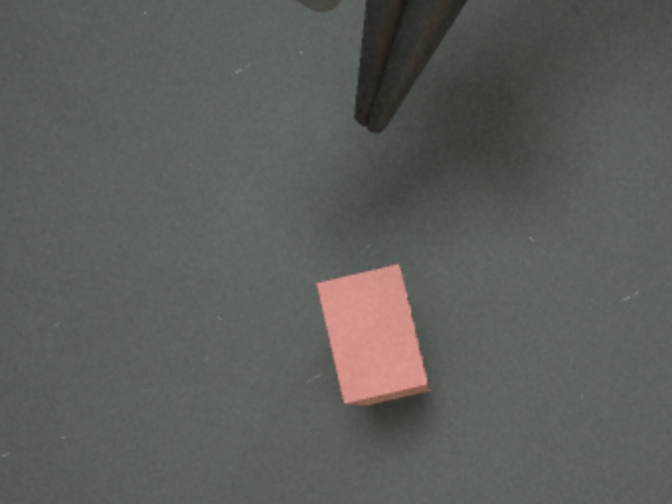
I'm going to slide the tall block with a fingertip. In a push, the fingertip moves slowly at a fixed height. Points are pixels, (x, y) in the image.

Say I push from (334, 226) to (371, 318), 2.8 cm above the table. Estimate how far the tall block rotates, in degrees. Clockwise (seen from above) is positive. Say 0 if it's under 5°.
0
